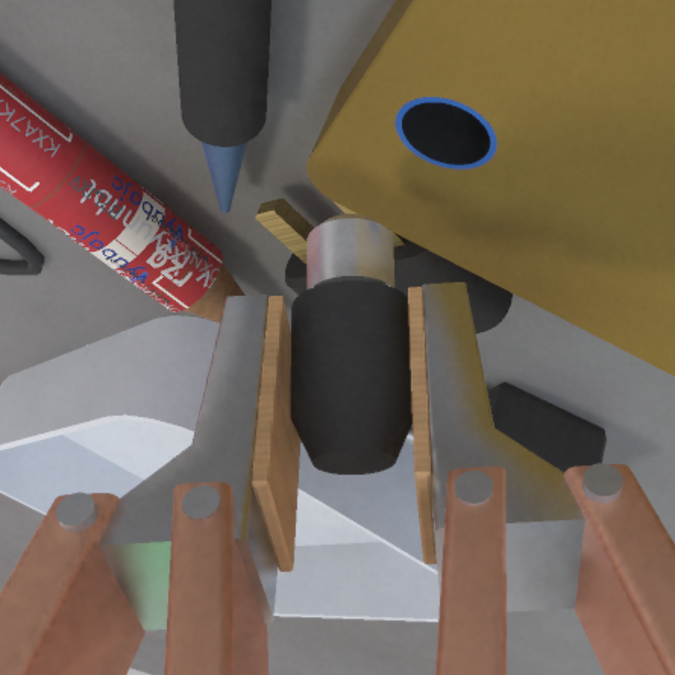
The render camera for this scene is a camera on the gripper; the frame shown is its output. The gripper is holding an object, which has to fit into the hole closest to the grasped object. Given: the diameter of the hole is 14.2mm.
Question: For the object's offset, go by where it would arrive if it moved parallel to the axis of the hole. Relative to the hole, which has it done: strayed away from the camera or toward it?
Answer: away

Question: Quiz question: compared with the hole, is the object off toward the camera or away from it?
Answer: Away from it

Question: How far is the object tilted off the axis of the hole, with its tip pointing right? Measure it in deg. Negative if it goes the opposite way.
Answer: -20

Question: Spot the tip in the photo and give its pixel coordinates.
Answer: x=350, y=229

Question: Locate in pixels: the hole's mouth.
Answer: x=445, y=134

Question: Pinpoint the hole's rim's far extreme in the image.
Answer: x=434, y=160

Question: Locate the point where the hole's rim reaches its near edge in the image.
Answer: x=457, y=106

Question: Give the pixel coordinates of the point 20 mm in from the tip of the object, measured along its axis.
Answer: x=352, y=344

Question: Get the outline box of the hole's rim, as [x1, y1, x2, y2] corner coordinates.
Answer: [401, 101, 490, 164]

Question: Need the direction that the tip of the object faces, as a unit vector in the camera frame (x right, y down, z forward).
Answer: [-0.04, -0.88, 0.47]

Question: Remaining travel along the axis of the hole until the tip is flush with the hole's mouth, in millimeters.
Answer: 14 mm

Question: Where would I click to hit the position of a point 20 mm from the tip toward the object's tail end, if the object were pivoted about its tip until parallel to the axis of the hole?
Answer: x=307, y=335

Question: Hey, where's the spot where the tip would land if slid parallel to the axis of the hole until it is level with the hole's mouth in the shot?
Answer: x=375, y=165
